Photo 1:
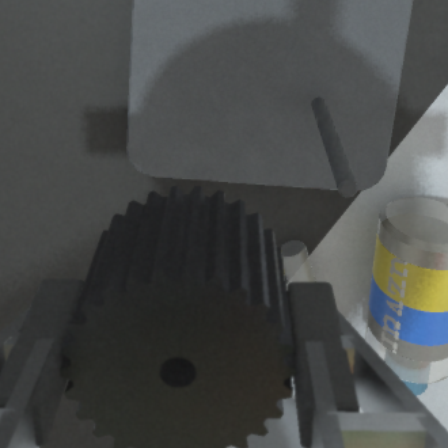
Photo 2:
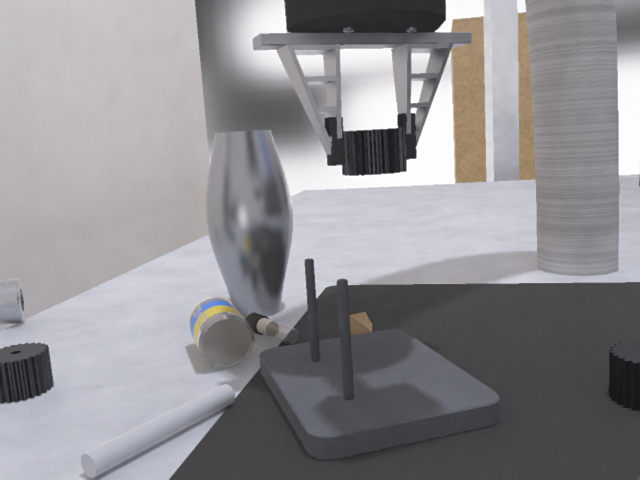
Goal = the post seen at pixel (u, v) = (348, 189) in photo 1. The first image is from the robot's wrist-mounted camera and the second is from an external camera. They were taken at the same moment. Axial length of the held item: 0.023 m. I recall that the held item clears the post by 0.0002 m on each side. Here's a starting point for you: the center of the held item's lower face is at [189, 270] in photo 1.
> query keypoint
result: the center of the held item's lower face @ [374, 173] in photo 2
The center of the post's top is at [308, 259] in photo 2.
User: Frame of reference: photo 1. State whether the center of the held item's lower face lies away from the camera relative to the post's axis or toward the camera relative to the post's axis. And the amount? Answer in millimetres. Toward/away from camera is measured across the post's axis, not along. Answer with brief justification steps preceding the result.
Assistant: Photo 1: leading end at [189, 270], post at [348, 189]
Photo 2: leading end at [374, 173], post at [308, 259]
Let g be the gap along the axis, d the offset away from photo 1's camera, and s the offset to the right in photo 1
s ≈ -35.3 mm
In photo 1 it looks 4.9 mm out along the axis: 0.52 g + 0.83 d + 0.18 s = 4.9
In photo 2 it looks 42.9 mm out along the axis: 0.98 g + 0.17 d - 0.09 s = 42.9
Solving: g = 42.8 mm, d = -13.3 mm
Answer: 13.3 mm toward

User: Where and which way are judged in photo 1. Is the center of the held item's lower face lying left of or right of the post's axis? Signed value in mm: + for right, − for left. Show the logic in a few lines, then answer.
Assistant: Leading end at [189, 270], post at [348, 189]
Gap along the axis ≈ 42.8 mm
Pushed straight on, it lands at [201, 158]
Its miss has a component of 142.0 px left
Scale that way ≈ 4.02 px/mm
Offset = 142.0 / 4.02 = 35.3 mm
Answer: -35.3
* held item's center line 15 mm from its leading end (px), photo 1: [182, 332]
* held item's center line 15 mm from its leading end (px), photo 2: [373, 144]
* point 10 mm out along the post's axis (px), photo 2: [307, 240]
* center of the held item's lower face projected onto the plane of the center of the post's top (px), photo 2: [378, 252]

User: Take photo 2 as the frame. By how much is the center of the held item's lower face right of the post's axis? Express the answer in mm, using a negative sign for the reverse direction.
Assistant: 37.2

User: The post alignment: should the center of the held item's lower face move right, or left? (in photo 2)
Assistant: left
